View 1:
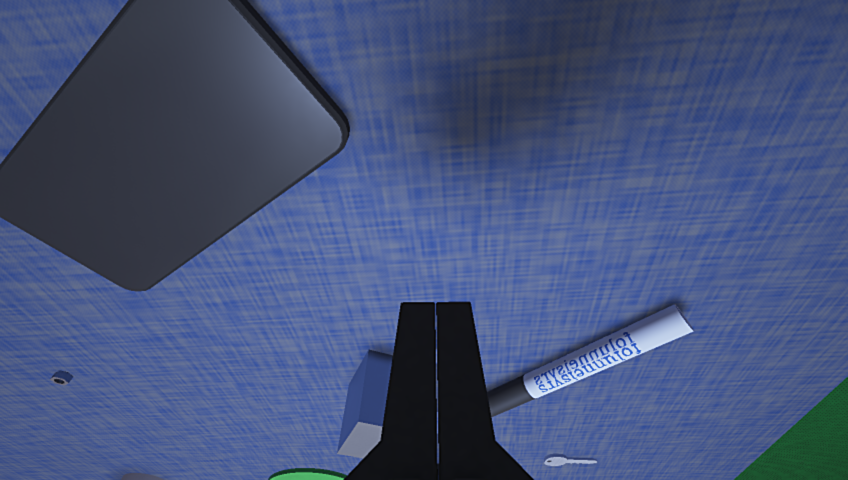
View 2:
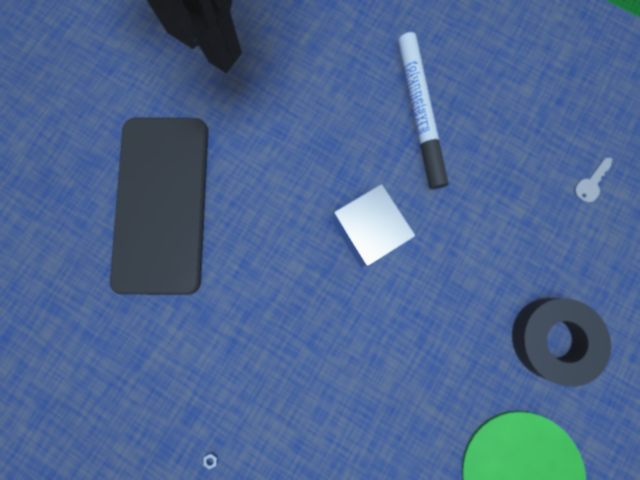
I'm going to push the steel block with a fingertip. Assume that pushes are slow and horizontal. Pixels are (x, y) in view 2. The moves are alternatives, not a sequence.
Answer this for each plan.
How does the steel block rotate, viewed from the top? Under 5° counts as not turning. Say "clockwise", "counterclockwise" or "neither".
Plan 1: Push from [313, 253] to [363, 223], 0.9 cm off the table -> clockwise
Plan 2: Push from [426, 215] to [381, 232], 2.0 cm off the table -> clockwise
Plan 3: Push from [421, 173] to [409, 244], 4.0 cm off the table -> clockwise
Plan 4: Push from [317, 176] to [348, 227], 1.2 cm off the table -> counterclockwise
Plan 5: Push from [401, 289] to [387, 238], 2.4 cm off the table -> counterclockwise
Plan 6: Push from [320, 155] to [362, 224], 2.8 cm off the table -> counterclockwise
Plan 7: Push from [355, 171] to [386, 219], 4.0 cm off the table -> clockwise
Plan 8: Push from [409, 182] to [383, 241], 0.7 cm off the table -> clockwise
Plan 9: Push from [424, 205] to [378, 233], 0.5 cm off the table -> clockwise
